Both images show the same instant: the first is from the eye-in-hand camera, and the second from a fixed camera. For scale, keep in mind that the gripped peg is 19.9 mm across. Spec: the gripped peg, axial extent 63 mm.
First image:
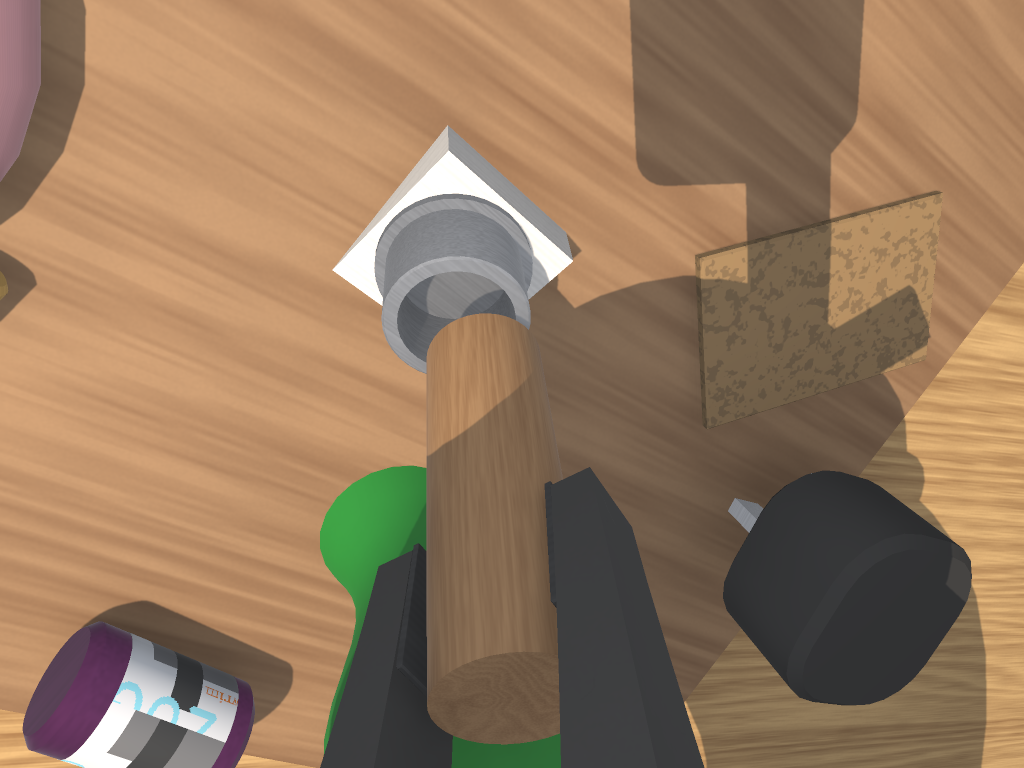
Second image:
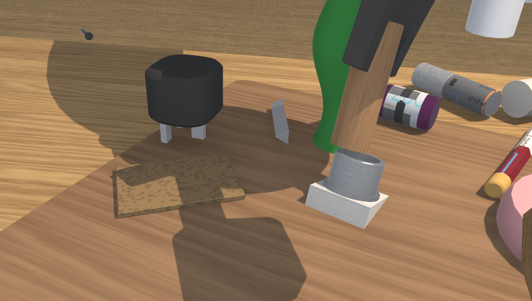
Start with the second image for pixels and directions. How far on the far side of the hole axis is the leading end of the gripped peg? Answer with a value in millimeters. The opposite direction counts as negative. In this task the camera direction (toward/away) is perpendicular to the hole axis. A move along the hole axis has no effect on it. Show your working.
The second image: tip at (349,146), hole at (360,156)
The first image: tip at (483,360), hole at (456,322)
Let g be the gap along the axis, d the offset away from the second image's camera, and s the offset to the right in the second image
s ≈ -6.8 mm
In the second image it looks 3.4 mm out along the axis: 0.98 g + 0.19 d = 3.4
In the first image it looks 6.8 mm out along the axis: 0.57 g + 0.72 d - 0.38 s = 6.8
Solving: g = 2.8 mm, d = 3.7 mm
Answer: 3.7

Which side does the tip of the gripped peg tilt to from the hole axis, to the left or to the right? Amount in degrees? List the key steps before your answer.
Tip at (349,146)
30 mm back along its center line: (364,89)
If it were straight, that would be at (364,89)
The difference has a component of 0.1 px to the left
At about 2.03 px/mm, that's 0.1 / 2.03 = 0.0 mm
Its tail end leans asin(0.0 / 30) = 0° that way
Answer: 0 degrees

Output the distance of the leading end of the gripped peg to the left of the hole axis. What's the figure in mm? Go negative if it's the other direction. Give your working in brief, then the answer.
Tip at (349,146), hole at (360,156)
Gap along the axis ≈ 2.8 mm
Pushed straight in, it lands at (347,151)
Its miss has a component of 13.6 px to the left
Scale that way ≈ 1.99 px/mm
Offset = 13.6 / 1.99 = 6.8 mm
Answer: 6.8
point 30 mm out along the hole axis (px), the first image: (462,443)
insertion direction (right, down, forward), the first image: [-0.08, -0.63, 0.77]
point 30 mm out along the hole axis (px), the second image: (376,98)
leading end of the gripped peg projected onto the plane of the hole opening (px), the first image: (482,351)

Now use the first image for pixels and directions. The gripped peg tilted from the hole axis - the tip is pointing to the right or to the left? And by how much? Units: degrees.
0 degrees
